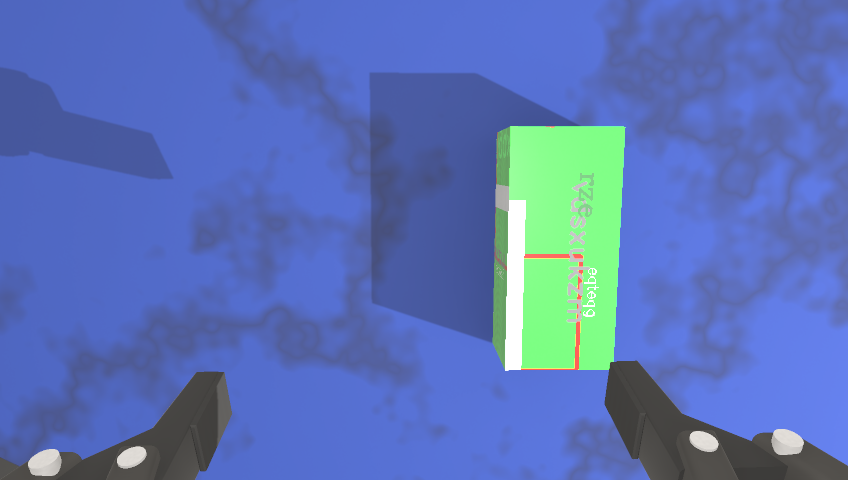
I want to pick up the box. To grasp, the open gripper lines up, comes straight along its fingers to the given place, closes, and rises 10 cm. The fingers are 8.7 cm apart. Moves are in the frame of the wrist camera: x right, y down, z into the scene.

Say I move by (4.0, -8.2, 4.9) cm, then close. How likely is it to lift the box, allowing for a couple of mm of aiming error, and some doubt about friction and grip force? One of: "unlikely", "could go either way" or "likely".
unlikely

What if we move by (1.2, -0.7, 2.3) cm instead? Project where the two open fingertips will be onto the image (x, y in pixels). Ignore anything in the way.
(304, 343) and (623, 335)

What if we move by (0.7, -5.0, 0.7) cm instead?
(268, 179) and (626, 172)
